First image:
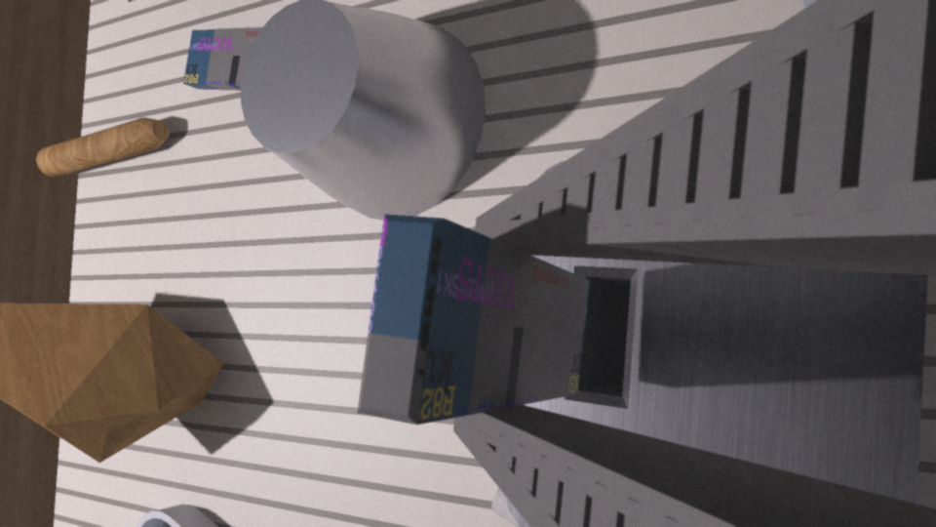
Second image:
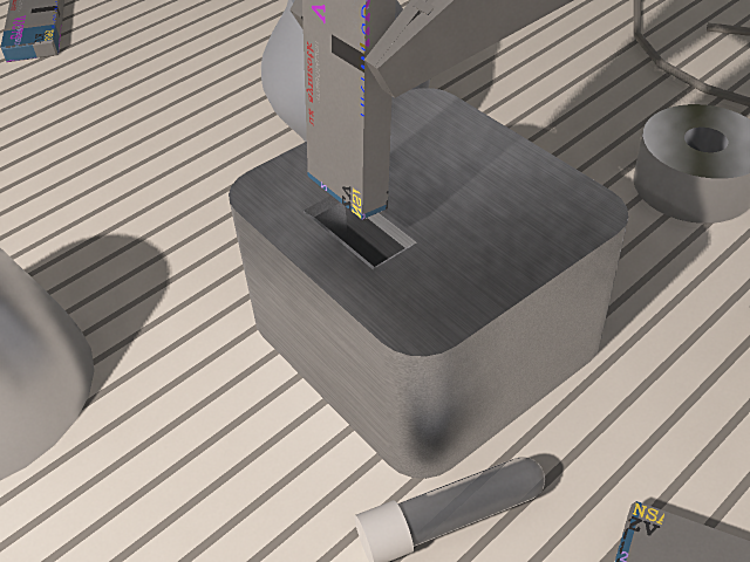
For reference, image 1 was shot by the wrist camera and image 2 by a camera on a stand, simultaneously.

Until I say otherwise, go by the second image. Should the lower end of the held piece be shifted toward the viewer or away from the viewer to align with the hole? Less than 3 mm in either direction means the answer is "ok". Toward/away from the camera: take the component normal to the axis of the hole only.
ok
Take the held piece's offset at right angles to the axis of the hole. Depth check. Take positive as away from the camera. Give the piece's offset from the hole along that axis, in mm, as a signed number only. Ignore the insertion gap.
-1.8
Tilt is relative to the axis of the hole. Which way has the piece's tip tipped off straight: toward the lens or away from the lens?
Toward the lens, by 6°.
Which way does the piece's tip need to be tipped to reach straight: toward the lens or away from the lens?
Away from the lens, by 6°.
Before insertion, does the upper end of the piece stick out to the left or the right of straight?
right
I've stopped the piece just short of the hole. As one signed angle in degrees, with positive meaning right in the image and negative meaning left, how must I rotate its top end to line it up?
-4°
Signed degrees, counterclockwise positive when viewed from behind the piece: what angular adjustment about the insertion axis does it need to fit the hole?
+2
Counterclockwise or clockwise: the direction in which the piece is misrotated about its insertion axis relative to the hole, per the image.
clockwise
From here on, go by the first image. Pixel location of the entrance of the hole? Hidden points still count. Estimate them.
(600, 335)
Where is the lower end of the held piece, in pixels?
(566, 334)
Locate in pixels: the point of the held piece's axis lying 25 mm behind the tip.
(525, 330)
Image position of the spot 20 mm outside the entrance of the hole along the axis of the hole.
(564, 335)
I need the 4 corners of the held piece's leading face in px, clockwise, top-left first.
(558, 281), (586, 284), (574, 389), (545, 384)
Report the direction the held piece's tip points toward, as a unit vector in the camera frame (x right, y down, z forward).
[0.39, 0.12, 0.92]
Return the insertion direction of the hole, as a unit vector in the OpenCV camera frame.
[0.49, 0.09, 0.87]
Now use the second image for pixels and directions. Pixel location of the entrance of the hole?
(358, 226)
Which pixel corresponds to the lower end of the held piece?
(346, 195)
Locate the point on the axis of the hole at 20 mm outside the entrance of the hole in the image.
(353, 162)
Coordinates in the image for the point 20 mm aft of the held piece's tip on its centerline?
(347, 121)
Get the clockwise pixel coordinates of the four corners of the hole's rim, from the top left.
(313, 211), (344, 194), (405, 242), (374, 261)
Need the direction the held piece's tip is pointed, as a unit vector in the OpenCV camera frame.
[-0.02, 0.76, 0.64]
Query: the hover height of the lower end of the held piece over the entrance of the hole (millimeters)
11.9
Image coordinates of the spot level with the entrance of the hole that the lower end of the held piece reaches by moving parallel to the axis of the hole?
(350, 231)
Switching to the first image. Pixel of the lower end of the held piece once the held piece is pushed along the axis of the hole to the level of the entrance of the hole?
(587, 335)
